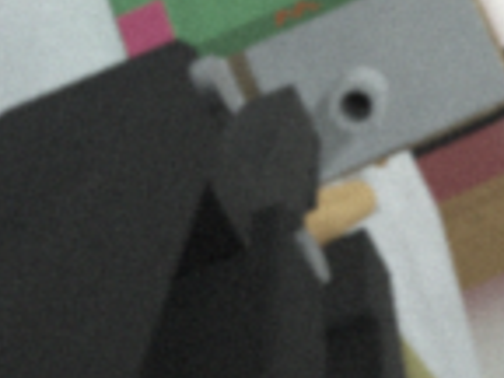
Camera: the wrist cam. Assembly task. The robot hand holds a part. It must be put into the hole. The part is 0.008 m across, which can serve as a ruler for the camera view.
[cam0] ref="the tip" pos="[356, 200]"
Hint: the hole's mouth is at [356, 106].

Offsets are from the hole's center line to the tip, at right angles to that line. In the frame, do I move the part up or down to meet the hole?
up
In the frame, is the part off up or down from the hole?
down
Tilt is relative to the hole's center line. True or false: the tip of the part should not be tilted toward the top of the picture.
False
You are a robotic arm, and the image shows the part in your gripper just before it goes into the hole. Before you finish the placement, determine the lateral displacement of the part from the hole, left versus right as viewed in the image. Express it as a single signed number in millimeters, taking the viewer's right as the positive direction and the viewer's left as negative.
+2.6 mm
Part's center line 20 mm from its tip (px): [339, 207]
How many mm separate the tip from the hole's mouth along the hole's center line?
Hard to tell from nearly end-on: roughly 44 to 67 mm. A side view would help.
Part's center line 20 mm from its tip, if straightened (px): [349, 229]
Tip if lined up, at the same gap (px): [342, 141]
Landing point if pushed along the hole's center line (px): [366, 153]
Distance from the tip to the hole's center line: 11.9 mm
